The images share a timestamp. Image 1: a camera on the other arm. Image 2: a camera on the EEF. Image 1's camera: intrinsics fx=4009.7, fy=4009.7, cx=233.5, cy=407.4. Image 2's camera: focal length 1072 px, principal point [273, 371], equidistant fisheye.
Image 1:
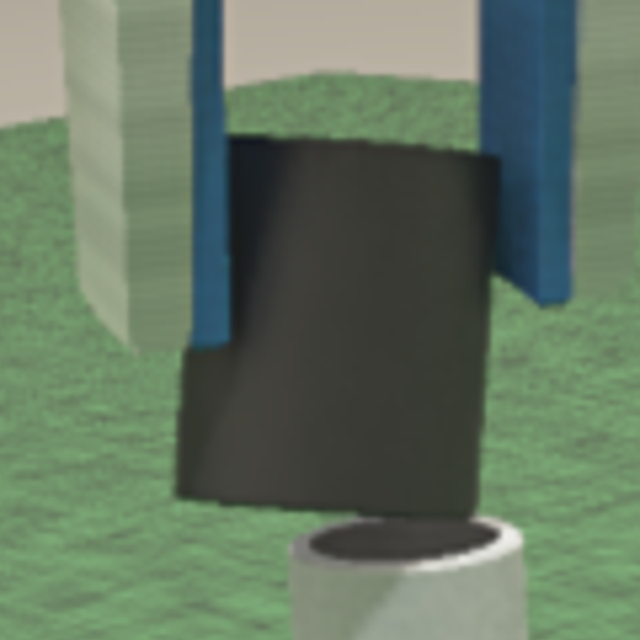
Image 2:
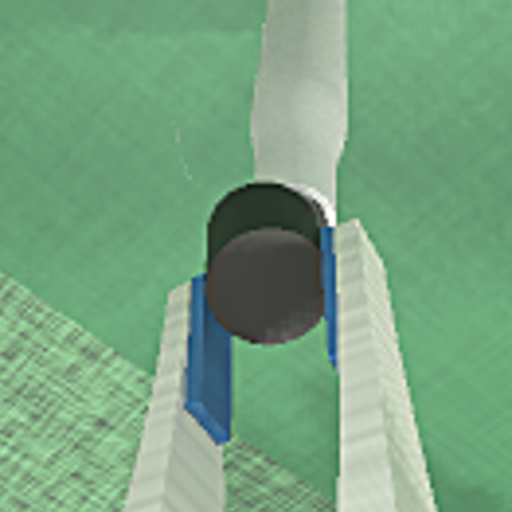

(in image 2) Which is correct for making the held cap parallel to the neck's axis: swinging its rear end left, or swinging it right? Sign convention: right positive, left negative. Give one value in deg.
-5
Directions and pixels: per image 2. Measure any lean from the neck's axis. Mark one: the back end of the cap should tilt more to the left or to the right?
left
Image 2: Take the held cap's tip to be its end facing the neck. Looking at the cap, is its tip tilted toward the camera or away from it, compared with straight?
away
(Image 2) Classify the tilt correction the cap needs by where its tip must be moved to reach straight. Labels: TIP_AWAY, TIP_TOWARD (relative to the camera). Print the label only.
TIP_TOWARD
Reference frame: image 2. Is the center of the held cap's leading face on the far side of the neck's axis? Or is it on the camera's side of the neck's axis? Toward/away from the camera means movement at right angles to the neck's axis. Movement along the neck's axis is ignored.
Far side
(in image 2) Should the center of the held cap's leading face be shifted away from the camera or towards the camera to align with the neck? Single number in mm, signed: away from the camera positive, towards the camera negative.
-1.3
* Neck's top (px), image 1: [404, 539]
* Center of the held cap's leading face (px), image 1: [324, 509]
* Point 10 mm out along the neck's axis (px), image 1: [394, 356]
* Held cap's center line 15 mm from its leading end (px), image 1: [343, 229]
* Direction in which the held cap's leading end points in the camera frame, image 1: [-0.07, 1.00, 0.01]
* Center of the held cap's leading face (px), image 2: [263, 234]
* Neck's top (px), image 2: [292, 222]
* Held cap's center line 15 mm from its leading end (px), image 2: [267, 274]
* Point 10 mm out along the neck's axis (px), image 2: [289, 261]
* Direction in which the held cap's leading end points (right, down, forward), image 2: [-0.05, -0.47, 0.88]
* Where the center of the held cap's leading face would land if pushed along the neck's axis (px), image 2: [263, 227]
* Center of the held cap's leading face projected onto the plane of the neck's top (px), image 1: [326, 545]
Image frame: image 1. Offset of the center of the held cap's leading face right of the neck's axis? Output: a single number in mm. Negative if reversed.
-4.2
